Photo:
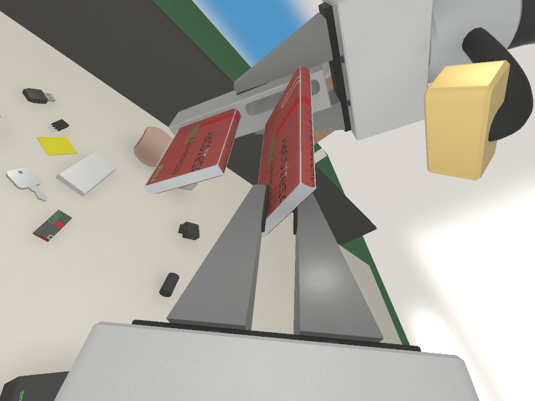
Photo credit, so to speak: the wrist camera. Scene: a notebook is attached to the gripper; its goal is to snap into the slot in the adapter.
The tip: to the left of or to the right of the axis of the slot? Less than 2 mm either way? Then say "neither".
Right

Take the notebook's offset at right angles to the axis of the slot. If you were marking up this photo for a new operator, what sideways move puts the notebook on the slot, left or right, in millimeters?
Left, 3.5 mm

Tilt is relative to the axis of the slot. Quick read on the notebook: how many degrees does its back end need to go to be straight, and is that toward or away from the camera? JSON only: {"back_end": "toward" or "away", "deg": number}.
{"back_end": "toward", "deg": 10}

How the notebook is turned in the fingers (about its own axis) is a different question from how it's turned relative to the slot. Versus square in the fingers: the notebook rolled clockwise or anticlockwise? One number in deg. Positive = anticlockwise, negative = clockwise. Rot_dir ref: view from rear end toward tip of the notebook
-25

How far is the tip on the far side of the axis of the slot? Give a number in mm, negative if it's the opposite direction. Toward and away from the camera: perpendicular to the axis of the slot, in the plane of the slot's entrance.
0.3

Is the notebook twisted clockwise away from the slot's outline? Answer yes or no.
No

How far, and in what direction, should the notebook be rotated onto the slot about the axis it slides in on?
43 degrees clockwise
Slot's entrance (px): (281, 98)
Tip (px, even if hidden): (285, 102)
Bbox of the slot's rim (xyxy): [245, 80, 320, 115]
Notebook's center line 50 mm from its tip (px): (283, 146)
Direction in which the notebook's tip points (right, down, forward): [0.07, -0.82, 0.57]
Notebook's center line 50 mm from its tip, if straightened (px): (284, 136)
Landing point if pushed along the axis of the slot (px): (285, 99)
